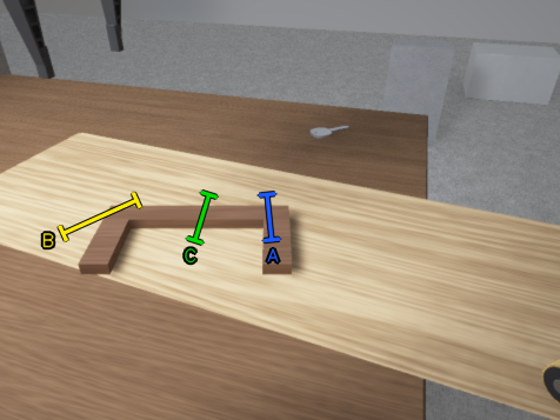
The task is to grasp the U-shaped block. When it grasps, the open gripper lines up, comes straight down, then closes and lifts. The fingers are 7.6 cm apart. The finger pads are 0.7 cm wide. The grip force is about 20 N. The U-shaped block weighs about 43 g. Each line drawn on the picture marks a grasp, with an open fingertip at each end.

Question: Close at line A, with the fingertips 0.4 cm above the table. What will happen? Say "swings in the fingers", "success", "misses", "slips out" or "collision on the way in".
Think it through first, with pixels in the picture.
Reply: Open fingertips: (267, 194) and (271, 239)
Way in: a finger hits the U-shaped block at (266, 234).
Answer: collision on the way in
